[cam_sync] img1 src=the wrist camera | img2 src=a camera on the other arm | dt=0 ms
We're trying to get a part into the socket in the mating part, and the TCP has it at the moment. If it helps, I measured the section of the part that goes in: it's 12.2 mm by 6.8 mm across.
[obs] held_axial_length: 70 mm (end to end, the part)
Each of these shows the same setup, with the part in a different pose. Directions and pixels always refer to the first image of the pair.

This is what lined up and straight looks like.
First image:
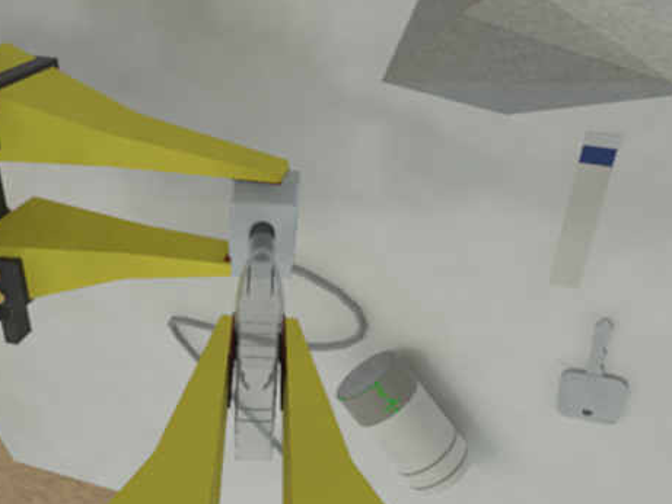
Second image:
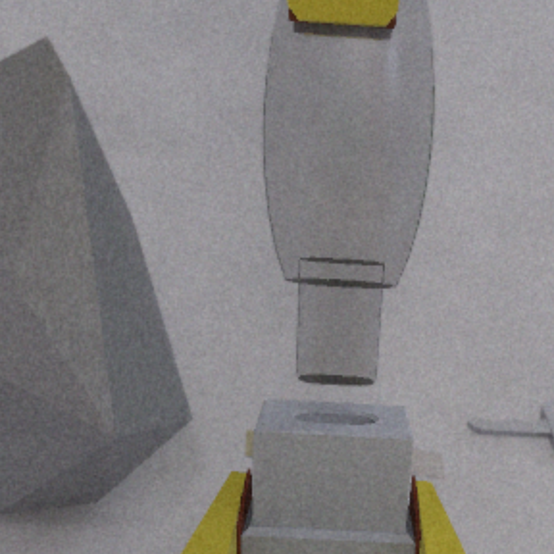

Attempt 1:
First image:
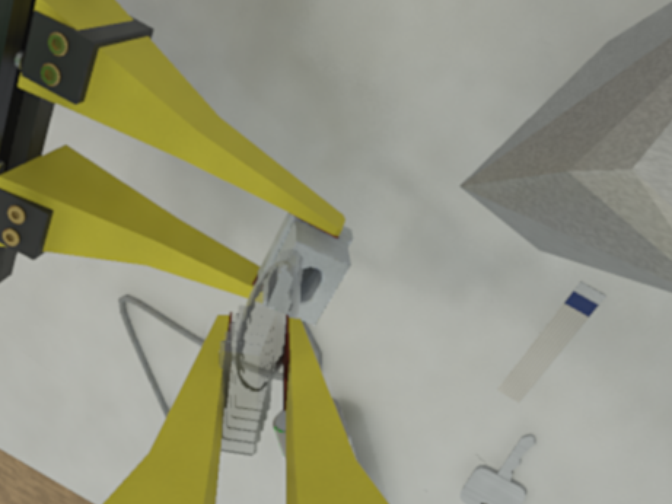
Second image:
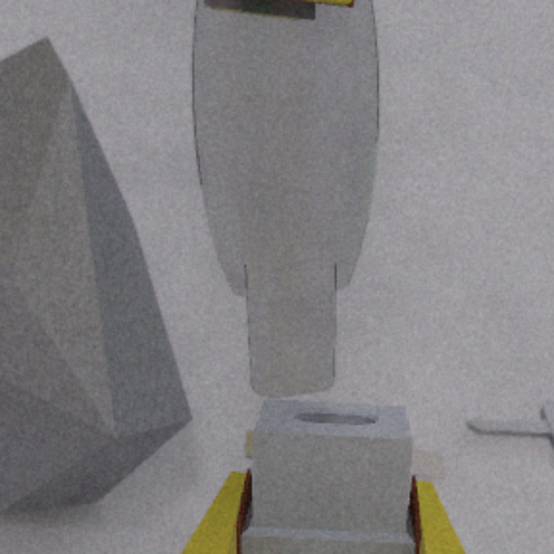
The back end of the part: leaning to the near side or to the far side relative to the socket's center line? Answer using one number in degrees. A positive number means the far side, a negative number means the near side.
-7
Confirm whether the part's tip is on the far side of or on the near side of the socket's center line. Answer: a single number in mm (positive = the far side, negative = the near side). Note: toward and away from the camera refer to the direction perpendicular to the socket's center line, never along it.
-9.2
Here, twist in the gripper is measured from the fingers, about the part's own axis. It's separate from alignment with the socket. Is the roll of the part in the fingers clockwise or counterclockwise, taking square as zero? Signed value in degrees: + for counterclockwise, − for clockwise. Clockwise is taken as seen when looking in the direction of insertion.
0
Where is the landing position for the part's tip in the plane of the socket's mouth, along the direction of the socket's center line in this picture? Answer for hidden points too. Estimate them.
[290, 258]
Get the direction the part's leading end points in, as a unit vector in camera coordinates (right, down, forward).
[0.17, -0.50, 0.85]

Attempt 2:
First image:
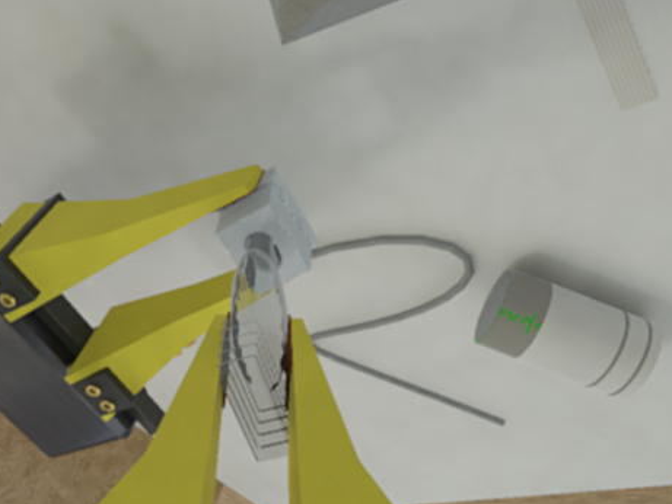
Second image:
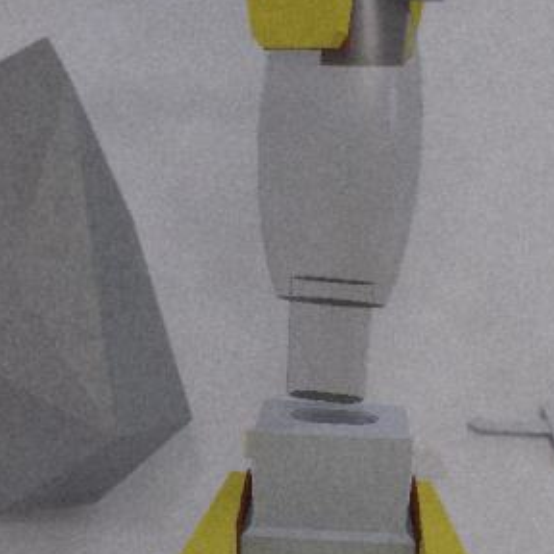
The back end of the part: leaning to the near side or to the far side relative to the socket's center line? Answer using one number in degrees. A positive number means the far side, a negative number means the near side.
-1
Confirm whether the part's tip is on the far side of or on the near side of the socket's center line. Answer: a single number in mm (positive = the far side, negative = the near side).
-1.6
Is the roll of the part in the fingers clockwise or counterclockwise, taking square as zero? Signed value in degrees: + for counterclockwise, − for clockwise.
21
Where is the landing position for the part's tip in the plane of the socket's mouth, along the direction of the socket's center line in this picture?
[263, 247]
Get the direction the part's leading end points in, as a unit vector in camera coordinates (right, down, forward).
[0.01, -0.60, 0.80]

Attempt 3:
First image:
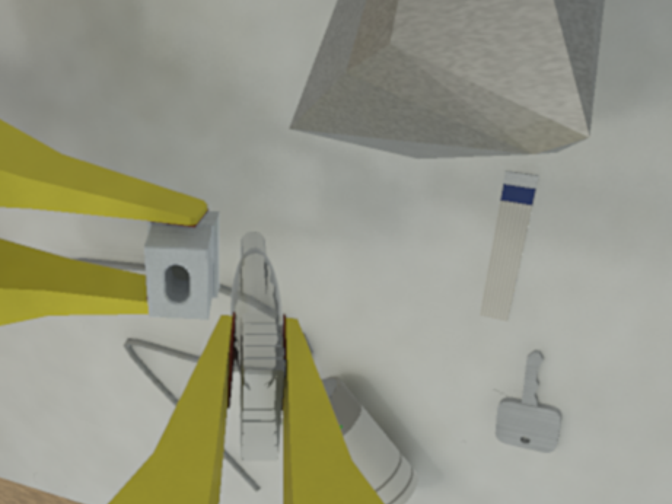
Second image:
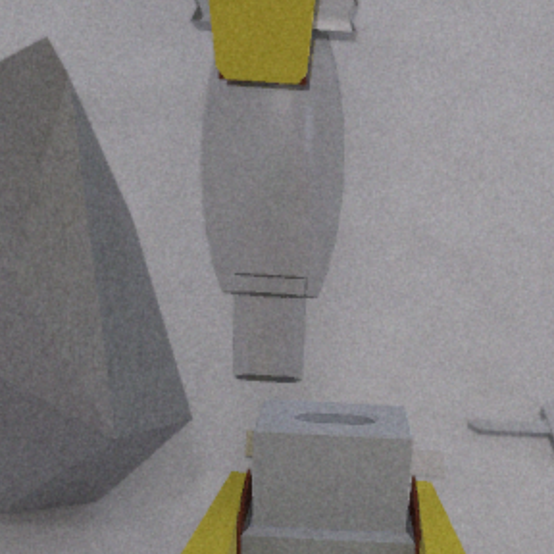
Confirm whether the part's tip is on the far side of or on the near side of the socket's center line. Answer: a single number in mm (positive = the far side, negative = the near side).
-14.8
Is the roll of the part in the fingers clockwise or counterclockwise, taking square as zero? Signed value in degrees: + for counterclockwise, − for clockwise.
0
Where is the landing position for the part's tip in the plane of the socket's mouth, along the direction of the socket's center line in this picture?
[252, 250]
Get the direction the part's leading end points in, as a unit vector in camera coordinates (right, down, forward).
[-0.05, -0.60, 0.80]

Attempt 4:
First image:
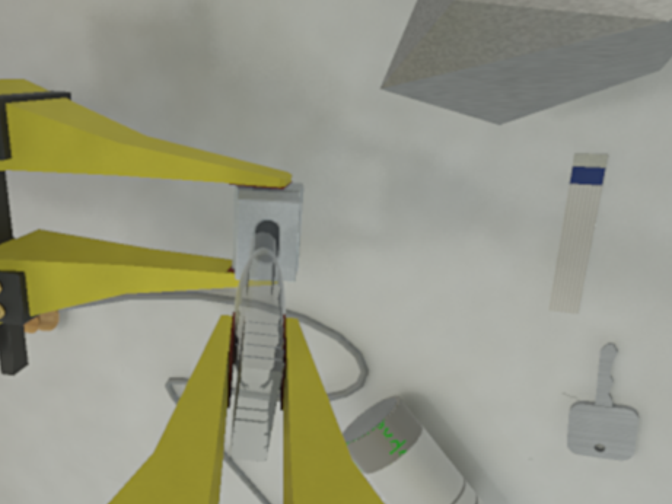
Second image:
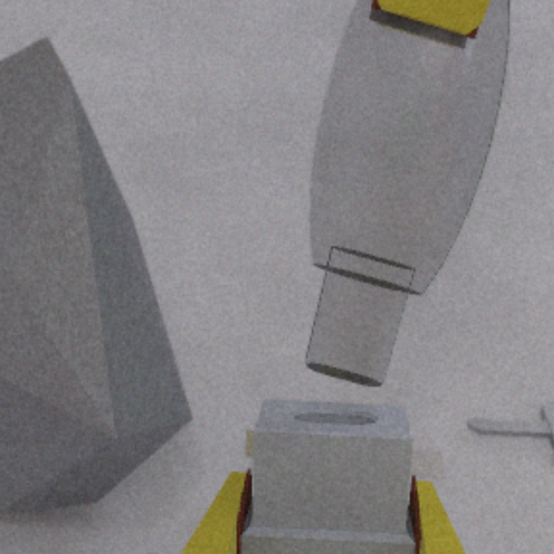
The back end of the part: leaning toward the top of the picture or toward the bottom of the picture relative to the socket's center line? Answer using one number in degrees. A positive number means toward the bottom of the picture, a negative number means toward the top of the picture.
11
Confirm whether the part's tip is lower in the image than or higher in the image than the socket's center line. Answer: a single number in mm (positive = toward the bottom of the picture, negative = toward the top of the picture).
1.0
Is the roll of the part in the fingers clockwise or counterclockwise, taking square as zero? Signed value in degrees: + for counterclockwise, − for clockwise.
-5
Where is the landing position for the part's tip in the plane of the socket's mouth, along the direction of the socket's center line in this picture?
[262, 245]
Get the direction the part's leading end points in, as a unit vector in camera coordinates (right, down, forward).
[0.01, -0.60, 0.80]

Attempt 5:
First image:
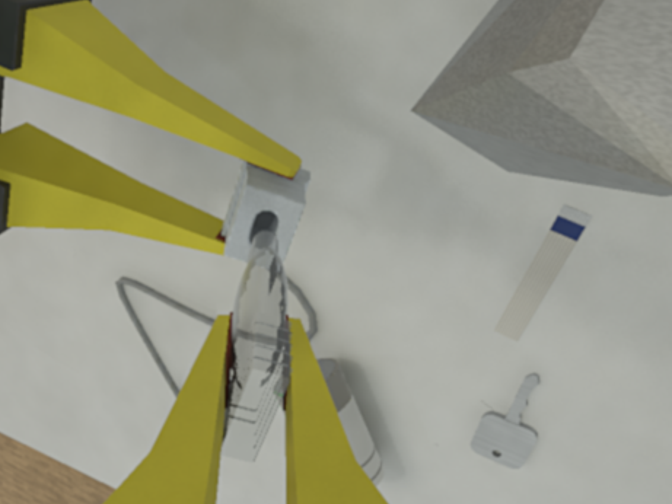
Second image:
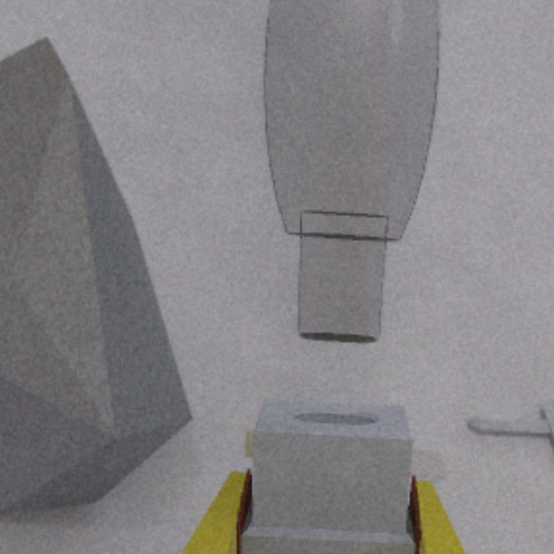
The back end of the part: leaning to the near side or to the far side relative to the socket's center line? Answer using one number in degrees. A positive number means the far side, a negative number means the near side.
0
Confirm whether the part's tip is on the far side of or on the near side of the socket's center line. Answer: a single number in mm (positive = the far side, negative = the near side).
0.0
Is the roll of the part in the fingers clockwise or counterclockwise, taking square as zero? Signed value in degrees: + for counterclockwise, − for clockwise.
-15
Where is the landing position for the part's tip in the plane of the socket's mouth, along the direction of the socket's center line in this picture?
[263, 231]
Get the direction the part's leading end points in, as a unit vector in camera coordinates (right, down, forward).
[0.02, -0.61, 0.79]
